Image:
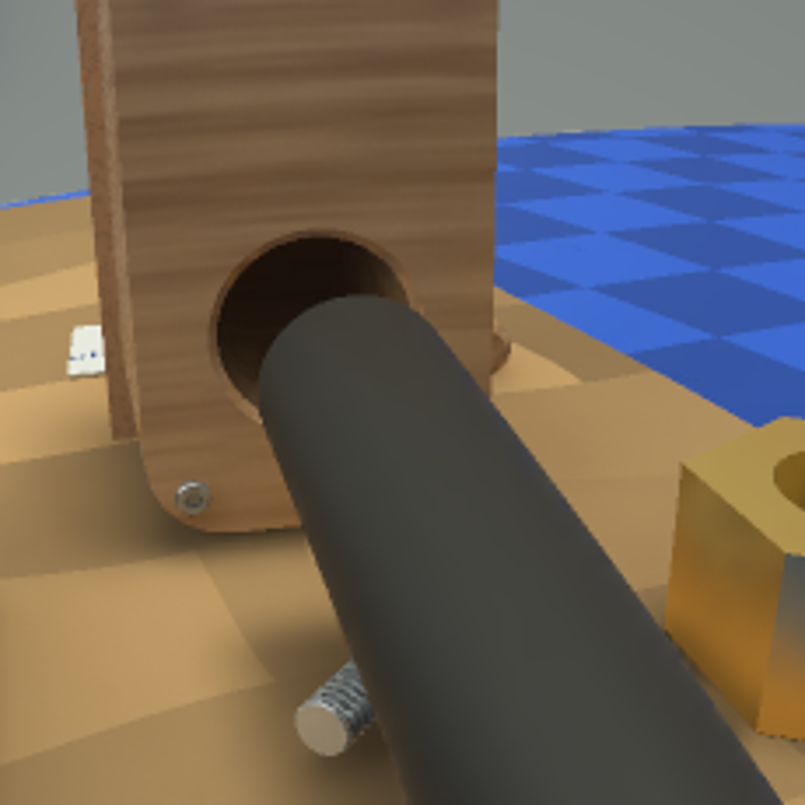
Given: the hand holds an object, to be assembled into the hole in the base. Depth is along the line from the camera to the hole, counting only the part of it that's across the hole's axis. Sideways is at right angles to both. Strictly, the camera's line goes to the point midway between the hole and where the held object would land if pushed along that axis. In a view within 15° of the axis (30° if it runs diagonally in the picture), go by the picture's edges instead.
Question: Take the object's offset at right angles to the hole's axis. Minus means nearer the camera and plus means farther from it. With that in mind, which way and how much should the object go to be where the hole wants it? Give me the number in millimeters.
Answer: +0.8 mm
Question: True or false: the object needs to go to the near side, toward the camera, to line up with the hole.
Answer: False
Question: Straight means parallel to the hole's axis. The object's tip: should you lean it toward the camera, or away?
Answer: away
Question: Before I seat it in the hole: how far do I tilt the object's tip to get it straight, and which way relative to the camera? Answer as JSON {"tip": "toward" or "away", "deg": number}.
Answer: {"tip": "away", "deg": 2}
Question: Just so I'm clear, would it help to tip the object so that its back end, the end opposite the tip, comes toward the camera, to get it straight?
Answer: Yes
